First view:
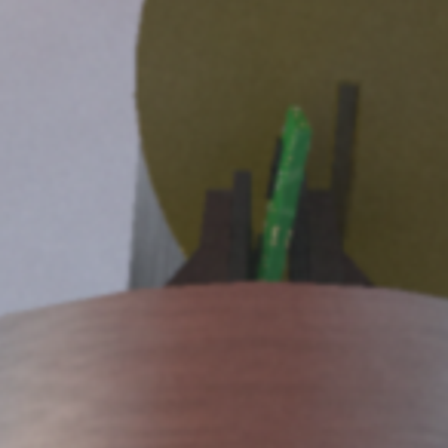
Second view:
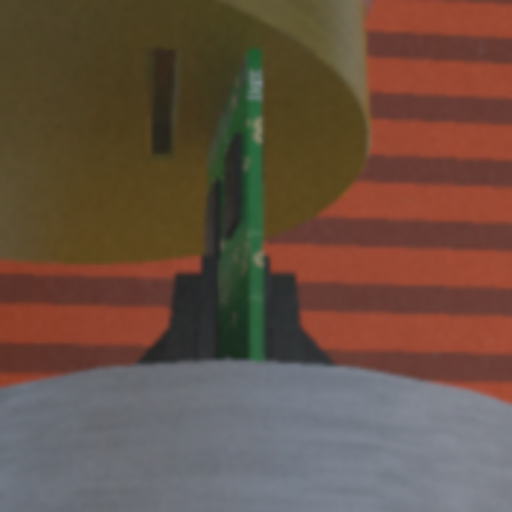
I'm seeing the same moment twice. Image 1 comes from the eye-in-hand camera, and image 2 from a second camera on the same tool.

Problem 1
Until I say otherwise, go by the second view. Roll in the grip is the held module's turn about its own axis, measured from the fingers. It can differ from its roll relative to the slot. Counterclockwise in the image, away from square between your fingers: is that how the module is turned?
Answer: No

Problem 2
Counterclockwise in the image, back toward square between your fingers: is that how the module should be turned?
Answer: Yes

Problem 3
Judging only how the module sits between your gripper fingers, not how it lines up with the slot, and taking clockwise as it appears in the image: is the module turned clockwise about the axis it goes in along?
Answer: Yes

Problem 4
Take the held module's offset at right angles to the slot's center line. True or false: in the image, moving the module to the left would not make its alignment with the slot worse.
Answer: True

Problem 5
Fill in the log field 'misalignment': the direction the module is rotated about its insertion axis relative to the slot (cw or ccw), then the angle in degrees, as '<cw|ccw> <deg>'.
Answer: cw 6

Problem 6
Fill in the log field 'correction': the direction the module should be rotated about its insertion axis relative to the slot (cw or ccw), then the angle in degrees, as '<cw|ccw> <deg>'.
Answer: ccw 6

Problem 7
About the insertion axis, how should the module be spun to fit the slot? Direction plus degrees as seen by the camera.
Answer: CCW 6°

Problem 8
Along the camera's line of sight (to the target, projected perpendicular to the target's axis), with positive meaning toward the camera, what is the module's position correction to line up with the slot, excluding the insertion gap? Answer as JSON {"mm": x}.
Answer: {"mm": -2.7}
